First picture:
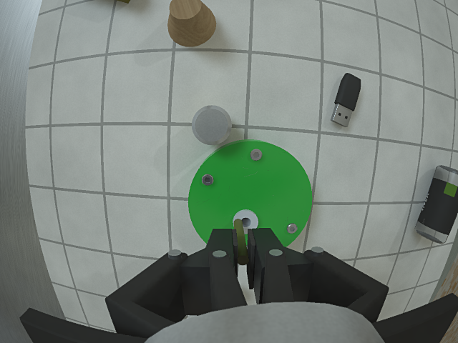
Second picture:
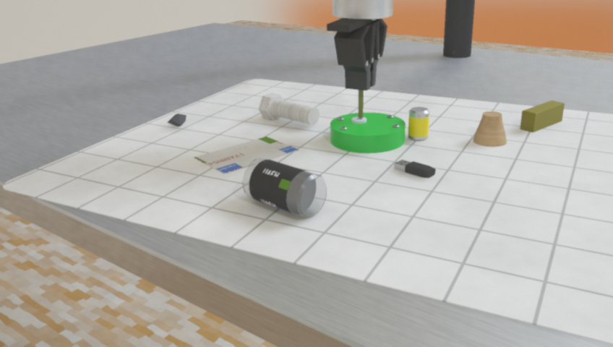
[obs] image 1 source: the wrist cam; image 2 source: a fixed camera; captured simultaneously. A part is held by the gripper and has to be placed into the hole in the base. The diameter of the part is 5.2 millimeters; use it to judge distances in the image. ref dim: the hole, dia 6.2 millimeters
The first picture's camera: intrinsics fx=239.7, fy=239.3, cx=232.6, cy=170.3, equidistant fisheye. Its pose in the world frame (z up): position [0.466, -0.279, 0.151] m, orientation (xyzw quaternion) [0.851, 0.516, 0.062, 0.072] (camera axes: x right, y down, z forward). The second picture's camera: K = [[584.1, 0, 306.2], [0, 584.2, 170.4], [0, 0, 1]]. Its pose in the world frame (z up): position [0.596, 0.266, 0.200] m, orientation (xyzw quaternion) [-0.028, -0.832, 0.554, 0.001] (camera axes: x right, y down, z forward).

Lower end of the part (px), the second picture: (360, 117)
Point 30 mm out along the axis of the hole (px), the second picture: (359, 89)
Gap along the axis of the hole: 0 mm
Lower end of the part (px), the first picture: (238, 222)
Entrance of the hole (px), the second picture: (359, 118)
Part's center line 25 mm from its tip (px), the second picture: (360, 93)

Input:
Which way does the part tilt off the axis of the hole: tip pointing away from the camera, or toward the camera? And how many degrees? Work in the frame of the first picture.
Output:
0 deg
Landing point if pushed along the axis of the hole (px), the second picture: (360, 117)
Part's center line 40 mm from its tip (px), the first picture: (242, 258)

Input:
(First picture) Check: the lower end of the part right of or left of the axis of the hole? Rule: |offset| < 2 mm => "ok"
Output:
Left

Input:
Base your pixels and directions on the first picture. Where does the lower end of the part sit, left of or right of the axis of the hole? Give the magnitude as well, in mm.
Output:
Left, 4 mm
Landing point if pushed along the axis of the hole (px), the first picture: (238, 222)
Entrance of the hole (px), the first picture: (245, 222)
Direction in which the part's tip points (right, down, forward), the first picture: [-0.03, -0.19, 0.98]

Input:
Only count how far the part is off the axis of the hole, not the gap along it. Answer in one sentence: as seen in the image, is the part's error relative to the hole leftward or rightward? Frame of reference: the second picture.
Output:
Its error is rightward.

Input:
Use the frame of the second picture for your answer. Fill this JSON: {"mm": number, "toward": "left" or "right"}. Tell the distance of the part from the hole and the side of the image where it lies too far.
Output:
{"mm": 2, "toward": "right"}
